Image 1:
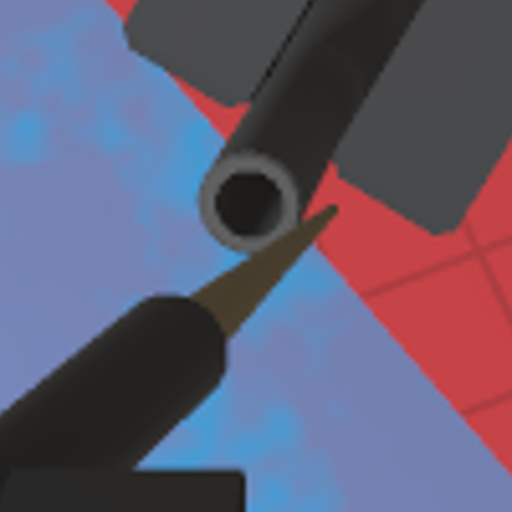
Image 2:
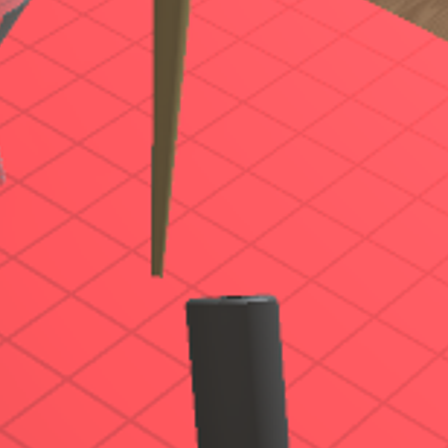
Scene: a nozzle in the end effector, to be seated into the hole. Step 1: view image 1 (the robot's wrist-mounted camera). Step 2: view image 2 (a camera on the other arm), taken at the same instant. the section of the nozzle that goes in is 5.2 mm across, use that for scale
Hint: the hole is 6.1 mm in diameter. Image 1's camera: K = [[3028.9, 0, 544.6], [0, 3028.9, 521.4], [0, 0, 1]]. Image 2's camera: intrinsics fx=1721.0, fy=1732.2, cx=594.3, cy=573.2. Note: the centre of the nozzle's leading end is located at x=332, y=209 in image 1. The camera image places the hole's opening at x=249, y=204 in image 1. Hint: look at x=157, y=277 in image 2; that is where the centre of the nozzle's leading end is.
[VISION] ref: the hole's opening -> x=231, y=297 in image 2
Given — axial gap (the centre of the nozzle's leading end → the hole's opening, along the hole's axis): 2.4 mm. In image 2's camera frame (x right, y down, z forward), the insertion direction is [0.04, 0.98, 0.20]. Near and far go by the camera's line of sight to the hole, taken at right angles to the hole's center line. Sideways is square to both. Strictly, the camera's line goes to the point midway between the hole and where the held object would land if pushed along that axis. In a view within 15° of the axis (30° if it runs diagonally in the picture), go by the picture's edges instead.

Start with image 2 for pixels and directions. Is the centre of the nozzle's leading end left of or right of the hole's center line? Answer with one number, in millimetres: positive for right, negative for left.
-7.0
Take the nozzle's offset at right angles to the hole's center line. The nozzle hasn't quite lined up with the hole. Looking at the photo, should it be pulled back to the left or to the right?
It should be pulled back to the right.
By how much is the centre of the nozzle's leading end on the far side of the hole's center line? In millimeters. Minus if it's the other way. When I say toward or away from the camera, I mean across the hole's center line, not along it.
-2.7
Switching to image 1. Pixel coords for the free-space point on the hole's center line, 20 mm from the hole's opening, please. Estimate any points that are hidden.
x=212, y=271
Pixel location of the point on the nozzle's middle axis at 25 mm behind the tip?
x=248, y=283
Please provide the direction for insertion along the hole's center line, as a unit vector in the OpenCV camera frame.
[0.06, -0.36, 0.93]
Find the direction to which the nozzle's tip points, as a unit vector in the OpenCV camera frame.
[0.20, -0.32, 0.93]
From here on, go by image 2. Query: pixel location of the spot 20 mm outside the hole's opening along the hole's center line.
x=214, y=90
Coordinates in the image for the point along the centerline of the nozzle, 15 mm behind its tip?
x=165, y=119
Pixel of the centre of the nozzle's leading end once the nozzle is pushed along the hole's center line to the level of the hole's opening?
x=159, y=301
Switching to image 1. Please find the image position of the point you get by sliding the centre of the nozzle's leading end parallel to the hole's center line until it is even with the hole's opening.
x=336, y=202
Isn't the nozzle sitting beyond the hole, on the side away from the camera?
No
